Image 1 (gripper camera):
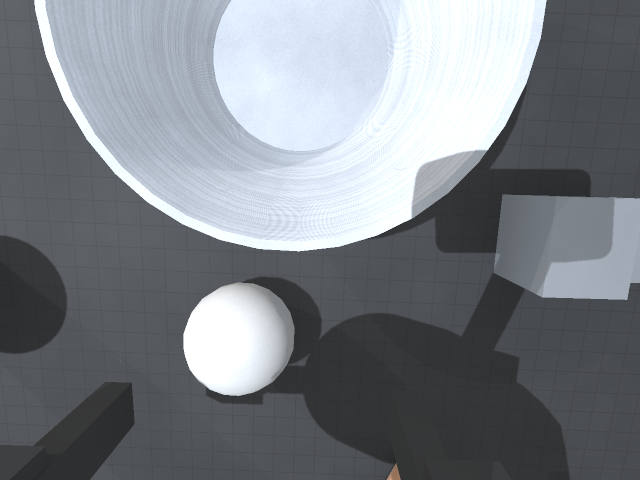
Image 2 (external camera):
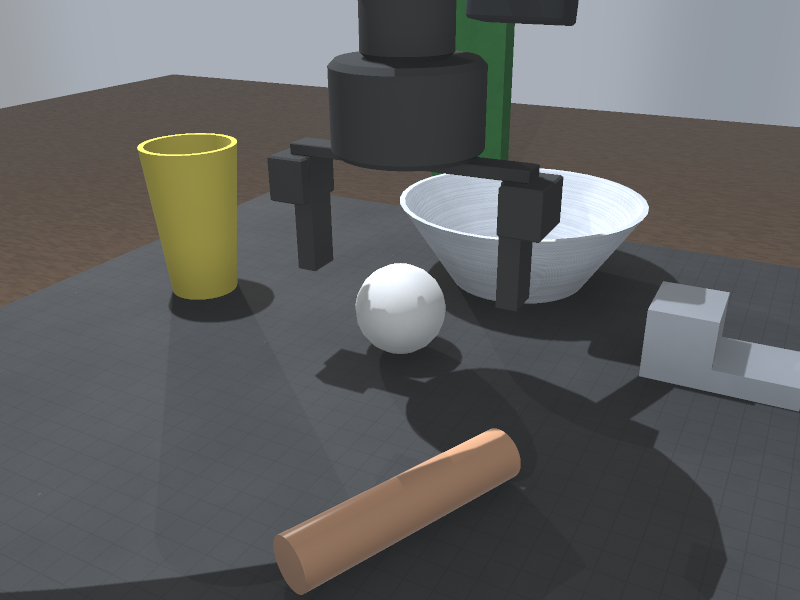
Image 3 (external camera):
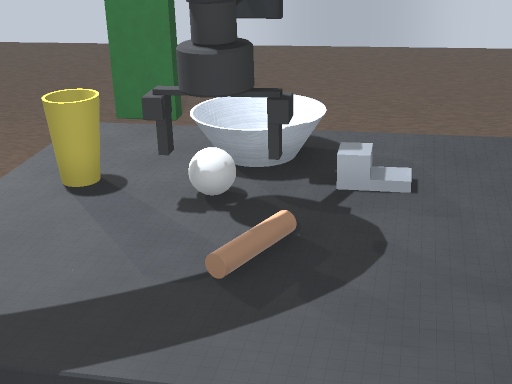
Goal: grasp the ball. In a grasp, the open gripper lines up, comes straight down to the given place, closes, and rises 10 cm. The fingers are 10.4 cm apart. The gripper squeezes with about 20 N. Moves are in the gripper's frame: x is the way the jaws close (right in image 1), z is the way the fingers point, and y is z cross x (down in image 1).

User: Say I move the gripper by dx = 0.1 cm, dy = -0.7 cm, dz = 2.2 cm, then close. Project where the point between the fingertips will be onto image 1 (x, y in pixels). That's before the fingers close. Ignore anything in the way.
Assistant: (273, 361)

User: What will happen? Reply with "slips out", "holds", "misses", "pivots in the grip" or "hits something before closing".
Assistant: holds

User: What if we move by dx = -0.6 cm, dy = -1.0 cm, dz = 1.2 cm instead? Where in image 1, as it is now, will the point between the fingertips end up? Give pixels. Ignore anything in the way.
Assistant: (252, 368)

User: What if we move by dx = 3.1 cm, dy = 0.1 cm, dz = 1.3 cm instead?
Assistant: (335, 391)
